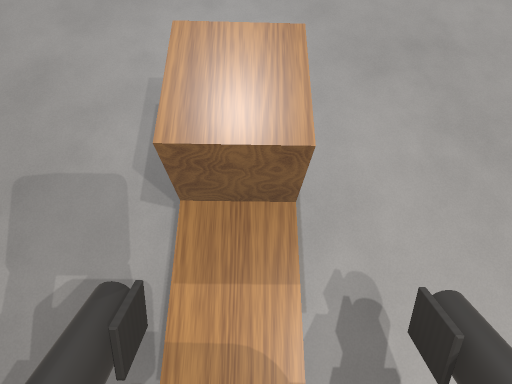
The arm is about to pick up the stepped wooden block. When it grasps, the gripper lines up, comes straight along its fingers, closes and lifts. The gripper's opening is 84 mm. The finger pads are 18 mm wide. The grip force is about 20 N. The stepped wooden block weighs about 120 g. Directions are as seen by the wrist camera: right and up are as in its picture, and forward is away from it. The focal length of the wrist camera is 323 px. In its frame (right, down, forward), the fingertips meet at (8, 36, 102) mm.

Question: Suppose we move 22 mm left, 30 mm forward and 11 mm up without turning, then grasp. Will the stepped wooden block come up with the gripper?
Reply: Yes.

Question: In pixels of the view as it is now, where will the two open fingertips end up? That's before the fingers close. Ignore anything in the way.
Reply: (118, 250) and (324, 255)

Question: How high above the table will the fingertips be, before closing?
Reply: 9 mm

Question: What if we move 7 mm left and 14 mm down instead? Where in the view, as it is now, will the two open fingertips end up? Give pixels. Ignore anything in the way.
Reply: (122, 347) and (389, 353)

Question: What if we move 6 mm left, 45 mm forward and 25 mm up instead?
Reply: (166, 214) and (351, 219)
